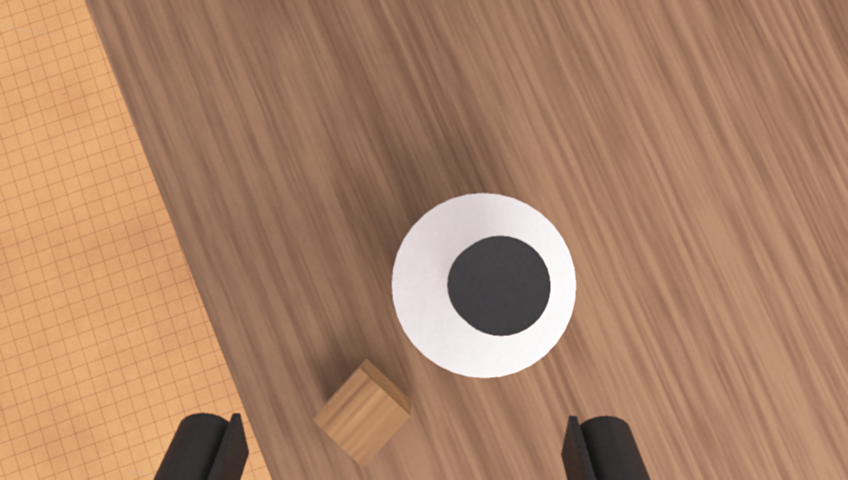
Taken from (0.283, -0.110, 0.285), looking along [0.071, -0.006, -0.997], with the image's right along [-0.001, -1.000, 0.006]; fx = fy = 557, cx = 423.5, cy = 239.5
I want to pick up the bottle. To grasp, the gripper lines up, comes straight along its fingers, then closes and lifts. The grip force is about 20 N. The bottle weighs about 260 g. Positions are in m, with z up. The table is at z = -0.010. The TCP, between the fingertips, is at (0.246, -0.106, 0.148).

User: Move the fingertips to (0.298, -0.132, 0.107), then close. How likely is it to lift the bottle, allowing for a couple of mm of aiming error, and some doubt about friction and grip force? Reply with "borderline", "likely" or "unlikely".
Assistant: likely

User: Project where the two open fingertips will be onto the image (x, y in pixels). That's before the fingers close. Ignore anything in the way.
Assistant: (370, 234) and (610, 236)

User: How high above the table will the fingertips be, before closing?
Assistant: 0.117 m
